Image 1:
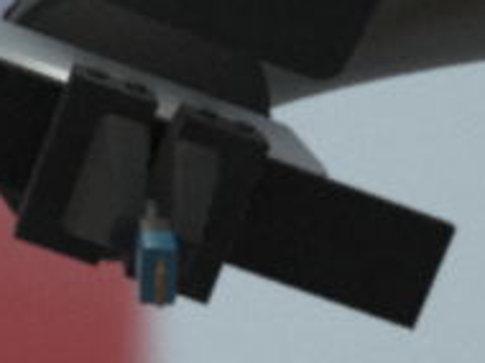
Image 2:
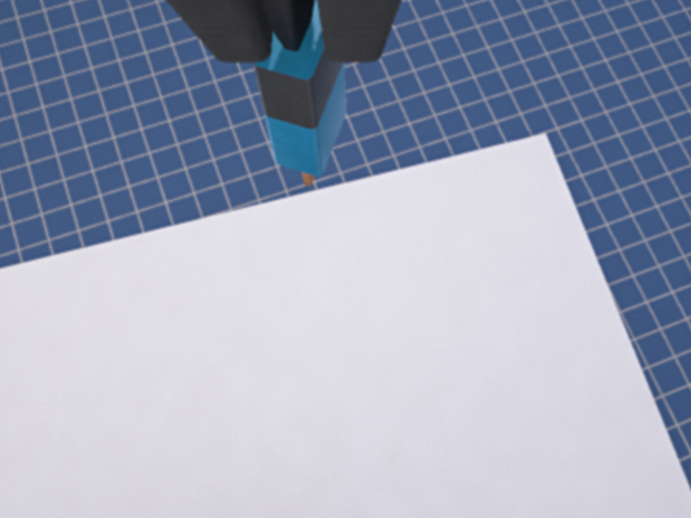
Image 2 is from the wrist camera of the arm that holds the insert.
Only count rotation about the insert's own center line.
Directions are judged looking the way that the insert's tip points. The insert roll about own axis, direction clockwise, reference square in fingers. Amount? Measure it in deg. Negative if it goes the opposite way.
18
